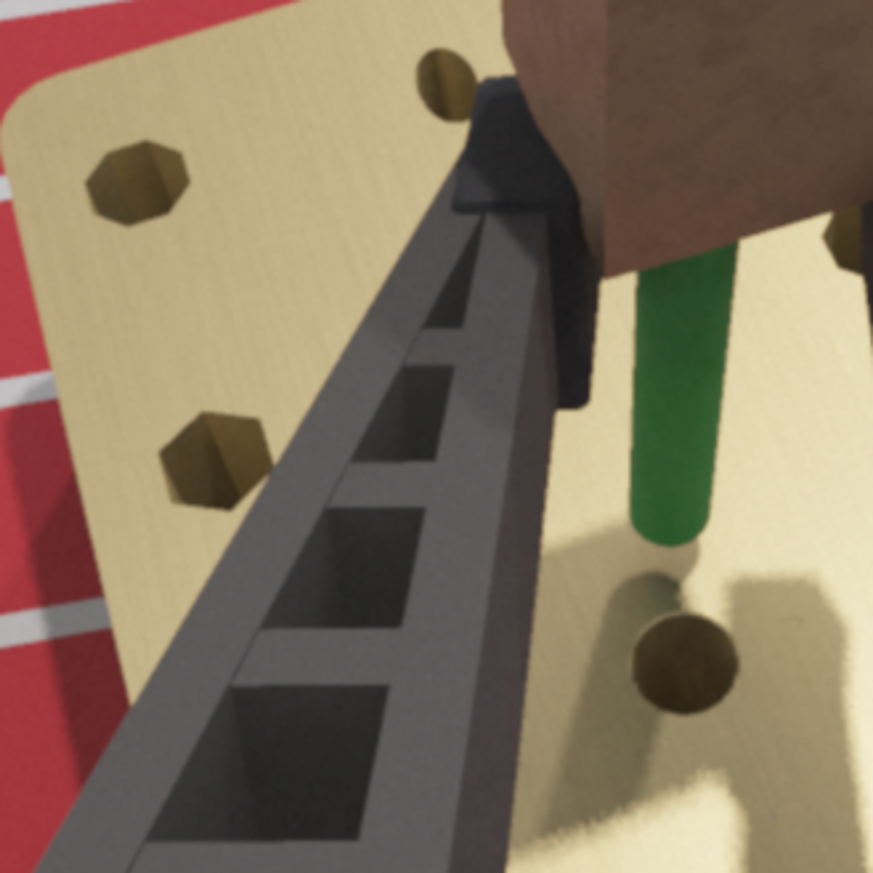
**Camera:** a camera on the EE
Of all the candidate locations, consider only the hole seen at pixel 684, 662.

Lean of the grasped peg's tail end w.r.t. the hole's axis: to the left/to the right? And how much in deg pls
4° right
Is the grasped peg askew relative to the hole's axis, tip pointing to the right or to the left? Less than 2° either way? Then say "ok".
left
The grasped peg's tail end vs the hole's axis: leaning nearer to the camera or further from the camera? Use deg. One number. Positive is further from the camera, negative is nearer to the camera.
-1
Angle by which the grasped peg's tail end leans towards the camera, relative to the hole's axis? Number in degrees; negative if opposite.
1
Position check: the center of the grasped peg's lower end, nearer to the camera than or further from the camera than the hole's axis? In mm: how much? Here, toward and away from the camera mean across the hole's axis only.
10 mm further
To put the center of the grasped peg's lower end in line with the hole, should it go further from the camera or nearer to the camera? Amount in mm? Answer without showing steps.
10 mm nearer
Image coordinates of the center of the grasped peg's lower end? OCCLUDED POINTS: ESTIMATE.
(669, 513)
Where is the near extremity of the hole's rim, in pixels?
(688, 713)
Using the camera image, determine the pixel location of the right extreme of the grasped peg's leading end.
(700, 512)
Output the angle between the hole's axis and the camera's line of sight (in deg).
23
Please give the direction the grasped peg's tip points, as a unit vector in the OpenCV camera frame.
[-0.02, 0.57, 0.82]
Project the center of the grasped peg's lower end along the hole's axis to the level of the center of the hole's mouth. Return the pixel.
(671, 540)
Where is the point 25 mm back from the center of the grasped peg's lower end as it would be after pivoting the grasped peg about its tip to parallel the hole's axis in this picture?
(655, 341)
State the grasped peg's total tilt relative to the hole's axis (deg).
4
